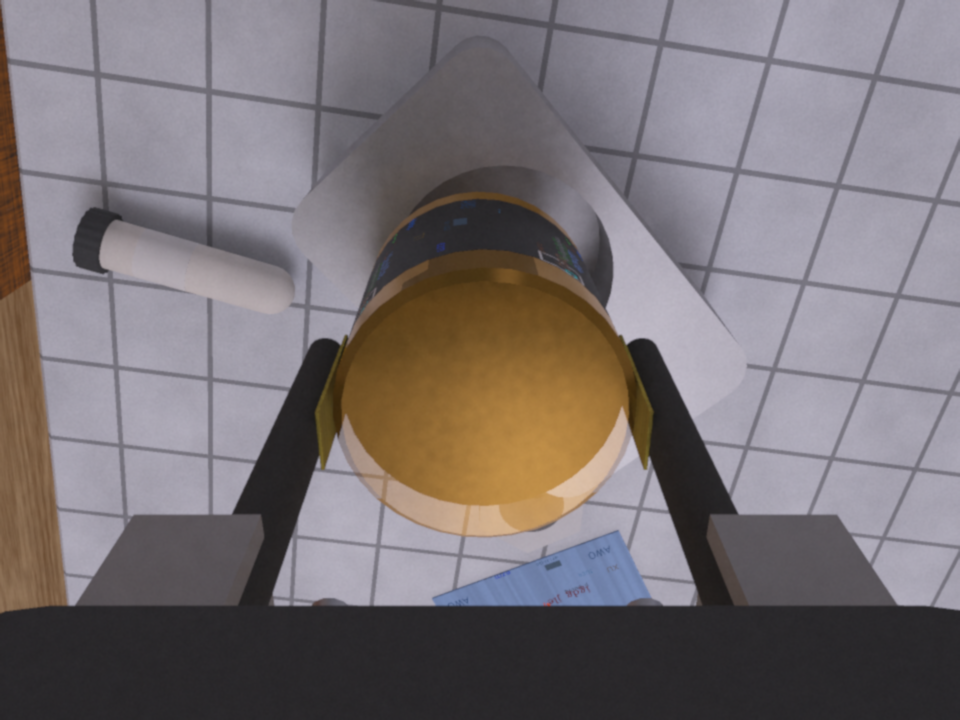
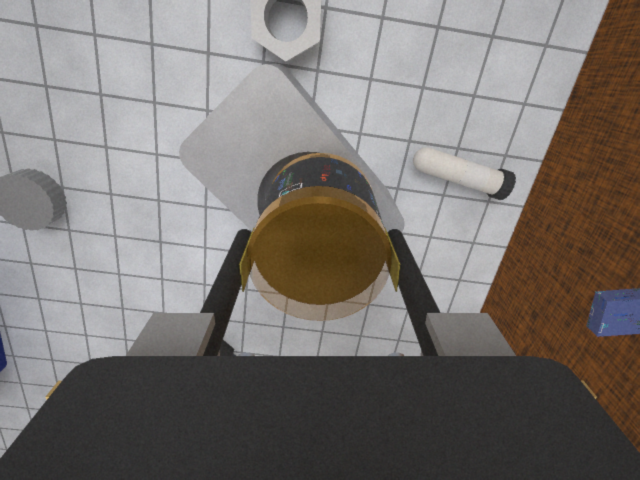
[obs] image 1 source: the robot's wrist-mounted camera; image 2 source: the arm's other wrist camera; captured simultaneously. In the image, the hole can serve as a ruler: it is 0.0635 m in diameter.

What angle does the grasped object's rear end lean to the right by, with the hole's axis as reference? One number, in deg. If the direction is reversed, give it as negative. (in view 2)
-1
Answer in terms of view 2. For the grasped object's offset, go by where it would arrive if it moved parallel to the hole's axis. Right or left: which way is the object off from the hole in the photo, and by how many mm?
Right, 6.6 mm
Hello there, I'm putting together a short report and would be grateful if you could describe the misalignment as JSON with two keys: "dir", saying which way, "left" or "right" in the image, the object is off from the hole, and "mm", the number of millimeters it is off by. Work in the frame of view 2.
{"dir": "right", "mm": 6.6}
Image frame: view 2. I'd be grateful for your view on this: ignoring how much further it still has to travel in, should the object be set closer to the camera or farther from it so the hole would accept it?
farther
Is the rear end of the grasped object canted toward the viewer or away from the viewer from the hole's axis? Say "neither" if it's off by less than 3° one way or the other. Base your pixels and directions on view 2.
neither
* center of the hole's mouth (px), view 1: x=502, y=277
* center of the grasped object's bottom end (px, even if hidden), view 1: x=479, y=299
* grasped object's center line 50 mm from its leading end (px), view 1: x=483, y=376
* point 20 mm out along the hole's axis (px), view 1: x=504, y=303
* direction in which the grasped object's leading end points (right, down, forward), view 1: [-0.02, -0.41, 0.91]
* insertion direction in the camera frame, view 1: [0.00, -0.44, 0.90]
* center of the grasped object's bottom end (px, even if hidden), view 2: x=320, y=203
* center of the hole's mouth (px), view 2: x=309, y=204
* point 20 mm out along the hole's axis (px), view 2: x=309, y=216
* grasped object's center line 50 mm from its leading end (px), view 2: x=319, y=244
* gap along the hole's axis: 0.0085 m
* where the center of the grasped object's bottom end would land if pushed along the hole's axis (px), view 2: x=320, y=199
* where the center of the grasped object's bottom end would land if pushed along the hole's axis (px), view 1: x=479, y=288
